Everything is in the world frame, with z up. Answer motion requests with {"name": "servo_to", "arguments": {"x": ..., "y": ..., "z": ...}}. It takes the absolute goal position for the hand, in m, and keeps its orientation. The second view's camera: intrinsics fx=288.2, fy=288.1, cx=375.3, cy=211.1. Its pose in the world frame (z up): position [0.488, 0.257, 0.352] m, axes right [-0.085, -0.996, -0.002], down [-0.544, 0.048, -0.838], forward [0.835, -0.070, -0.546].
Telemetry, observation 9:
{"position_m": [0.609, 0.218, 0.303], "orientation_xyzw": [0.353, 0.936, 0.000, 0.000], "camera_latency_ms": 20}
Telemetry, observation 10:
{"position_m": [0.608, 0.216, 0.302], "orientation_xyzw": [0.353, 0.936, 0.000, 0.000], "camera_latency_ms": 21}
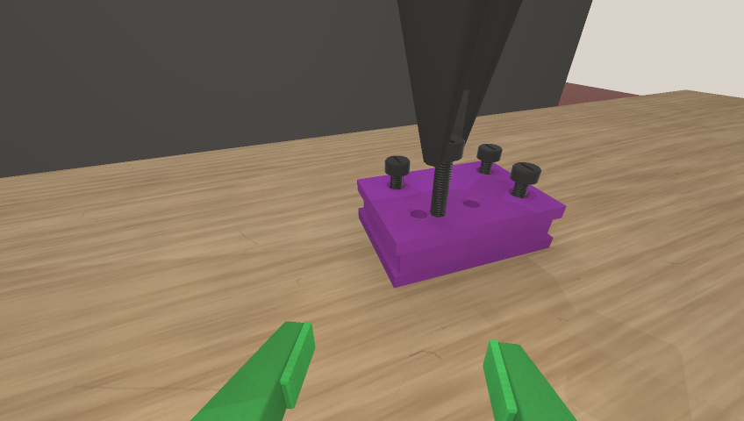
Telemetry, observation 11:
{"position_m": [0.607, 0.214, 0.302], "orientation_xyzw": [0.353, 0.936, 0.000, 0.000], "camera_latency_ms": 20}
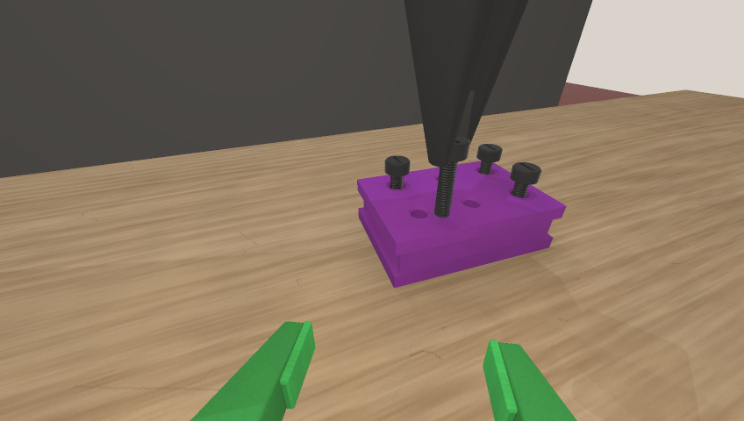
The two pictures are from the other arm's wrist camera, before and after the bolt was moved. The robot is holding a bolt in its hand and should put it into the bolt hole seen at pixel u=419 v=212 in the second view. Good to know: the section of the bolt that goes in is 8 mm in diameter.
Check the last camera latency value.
20 ms
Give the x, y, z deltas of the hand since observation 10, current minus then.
[-0.001, -0.002, 0.000]
